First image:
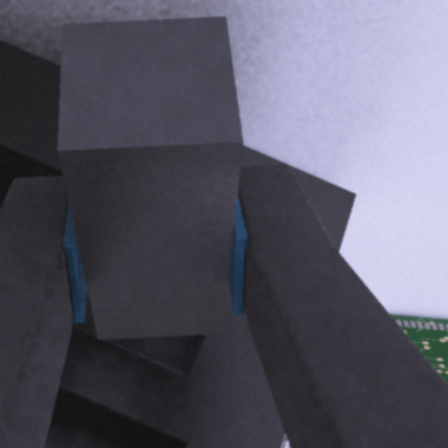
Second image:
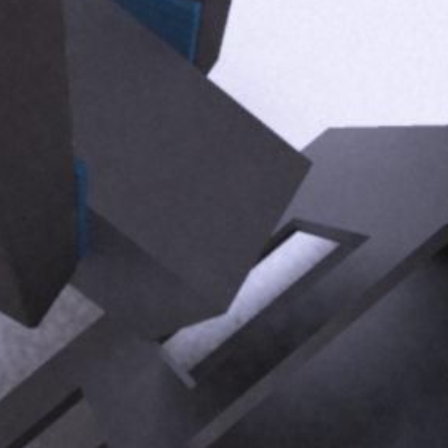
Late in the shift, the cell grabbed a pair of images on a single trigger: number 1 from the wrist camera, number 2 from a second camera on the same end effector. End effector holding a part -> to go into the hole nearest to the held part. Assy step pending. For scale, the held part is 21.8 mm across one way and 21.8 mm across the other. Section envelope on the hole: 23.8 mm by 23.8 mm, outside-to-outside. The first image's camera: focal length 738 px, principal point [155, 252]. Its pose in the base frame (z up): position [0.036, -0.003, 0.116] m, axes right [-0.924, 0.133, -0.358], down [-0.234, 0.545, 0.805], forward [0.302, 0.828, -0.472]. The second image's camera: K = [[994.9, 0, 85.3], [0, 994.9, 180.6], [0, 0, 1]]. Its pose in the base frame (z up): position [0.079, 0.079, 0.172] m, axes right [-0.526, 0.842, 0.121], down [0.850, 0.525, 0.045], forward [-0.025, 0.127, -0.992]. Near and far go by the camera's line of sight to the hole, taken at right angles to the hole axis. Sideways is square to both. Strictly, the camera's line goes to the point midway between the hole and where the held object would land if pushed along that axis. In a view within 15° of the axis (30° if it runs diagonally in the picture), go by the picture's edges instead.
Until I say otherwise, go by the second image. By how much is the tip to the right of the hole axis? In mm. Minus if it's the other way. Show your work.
Tip at [225, 256], hole at [248, 293]
Gap along the axis ≈ 5.4 mm
Pushed straight in, it lands at [252, 290]
Its miss has a component of 5.4 px to the right
Scale that way ≈ 8.31 px/mm
Offset = 5.4 / 8.31 = 0.6 mm
So: 0.6
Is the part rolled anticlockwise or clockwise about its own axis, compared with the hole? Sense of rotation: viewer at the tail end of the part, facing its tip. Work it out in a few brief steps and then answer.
Across its tip, its midline runs from [182, 329] to [265, 189]
Matched to the hole, that would run from [170, 328] to [280, 184]
So it's rolled about 23° anticlockwise
So: anticlockwise
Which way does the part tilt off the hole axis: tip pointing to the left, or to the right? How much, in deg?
13° right
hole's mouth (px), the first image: [150, 291]
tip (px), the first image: [157, 283]
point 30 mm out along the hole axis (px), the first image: [183, 215]
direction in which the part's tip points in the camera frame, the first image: [0.03, 0.53, 0.85]
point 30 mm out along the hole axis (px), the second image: [93, 98]
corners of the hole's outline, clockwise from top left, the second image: [153, 336], [290, 222], [361, 241], [195, 381]
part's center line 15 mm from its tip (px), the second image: [128, 179]
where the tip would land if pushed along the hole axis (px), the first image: [152, 294]
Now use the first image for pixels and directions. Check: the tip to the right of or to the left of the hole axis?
right
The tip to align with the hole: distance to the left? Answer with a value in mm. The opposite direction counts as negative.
0.6
